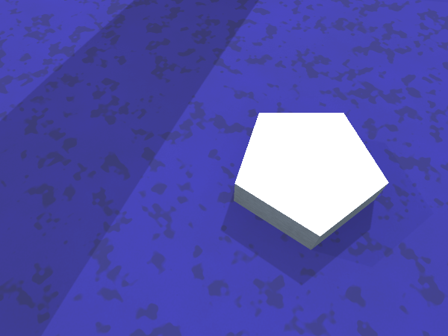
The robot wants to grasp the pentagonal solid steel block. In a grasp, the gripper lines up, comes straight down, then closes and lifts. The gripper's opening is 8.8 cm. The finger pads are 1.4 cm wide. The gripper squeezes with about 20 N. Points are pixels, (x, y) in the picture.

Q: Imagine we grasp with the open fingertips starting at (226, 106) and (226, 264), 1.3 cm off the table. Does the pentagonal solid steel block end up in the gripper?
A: No.
